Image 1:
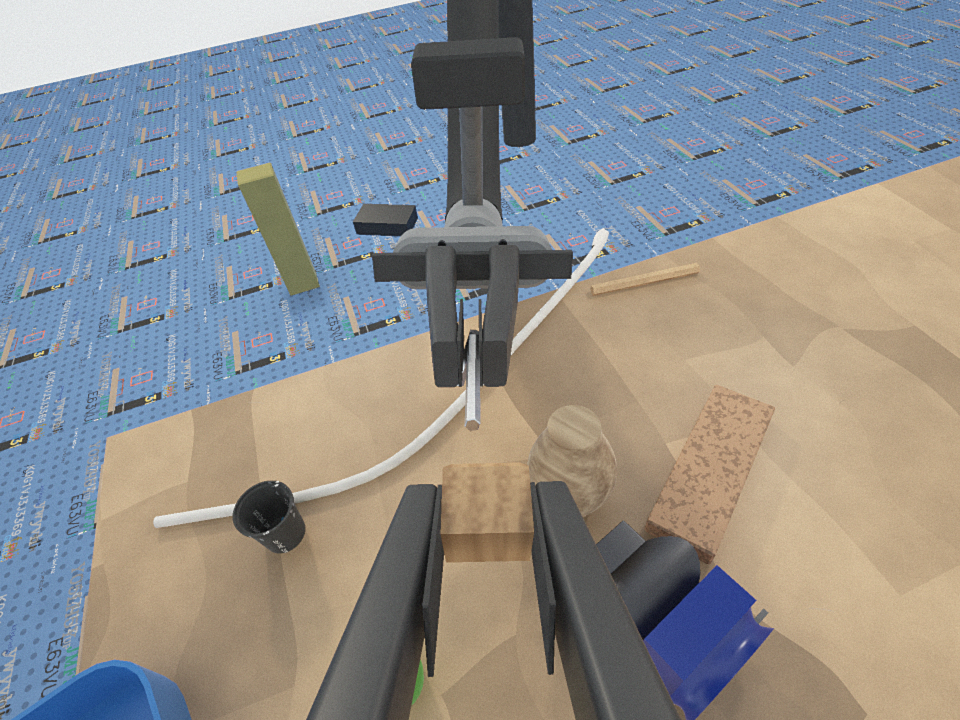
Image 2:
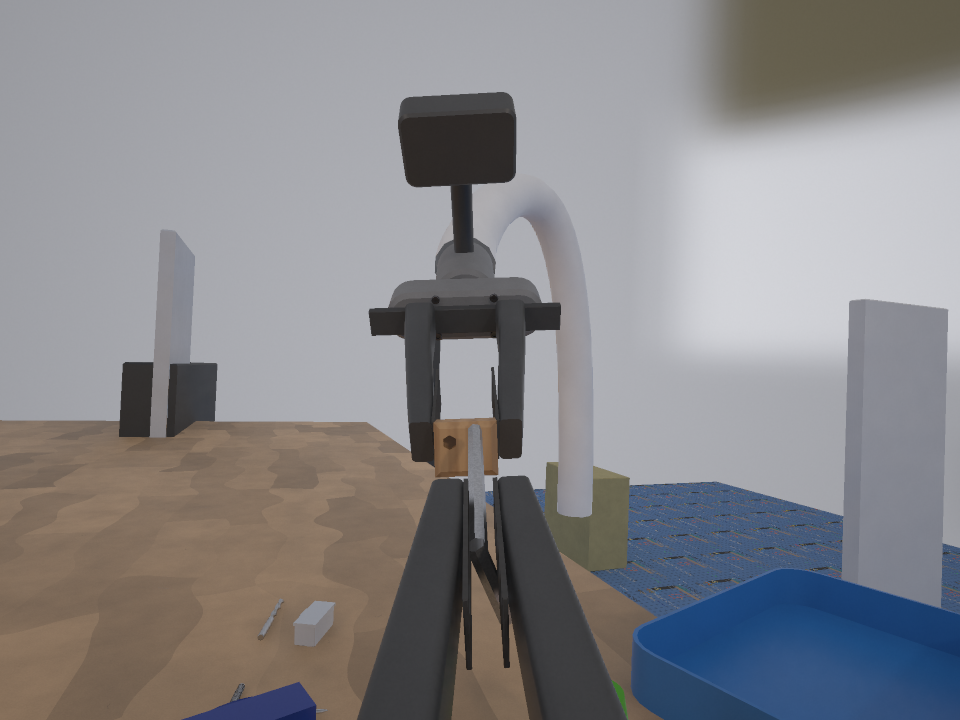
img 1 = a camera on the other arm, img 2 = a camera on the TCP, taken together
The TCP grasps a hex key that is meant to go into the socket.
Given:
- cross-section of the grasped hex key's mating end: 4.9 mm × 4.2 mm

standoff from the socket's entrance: 12.4 mm
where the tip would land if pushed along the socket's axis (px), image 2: (474, 426)
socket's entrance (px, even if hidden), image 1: (506, 471)
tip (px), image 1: (472, 425)
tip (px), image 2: (475, 429)
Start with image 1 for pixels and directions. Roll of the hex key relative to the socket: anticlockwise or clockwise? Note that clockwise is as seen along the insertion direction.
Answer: anticlockwise
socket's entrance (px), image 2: (449, 442)
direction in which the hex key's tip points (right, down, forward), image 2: [-0.02, -0.35, 0.94]
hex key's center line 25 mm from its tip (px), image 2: (476, 468)
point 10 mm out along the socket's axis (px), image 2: (448, 445)
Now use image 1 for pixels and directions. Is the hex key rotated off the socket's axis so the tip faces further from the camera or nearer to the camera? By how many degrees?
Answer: 23° nearer
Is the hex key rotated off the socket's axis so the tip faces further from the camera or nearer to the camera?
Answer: nearer
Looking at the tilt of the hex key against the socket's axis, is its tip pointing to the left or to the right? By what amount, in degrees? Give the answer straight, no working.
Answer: 0°
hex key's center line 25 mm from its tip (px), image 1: (473, 383)
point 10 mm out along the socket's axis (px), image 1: (504, 441)
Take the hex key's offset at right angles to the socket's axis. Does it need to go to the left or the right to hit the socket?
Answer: right
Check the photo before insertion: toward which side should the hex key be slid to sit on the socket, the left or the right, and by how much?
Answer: The right, 9.5 mm
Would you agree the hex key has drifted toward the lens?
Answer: Yes
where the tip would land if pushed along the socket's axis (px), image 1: (472, 462)
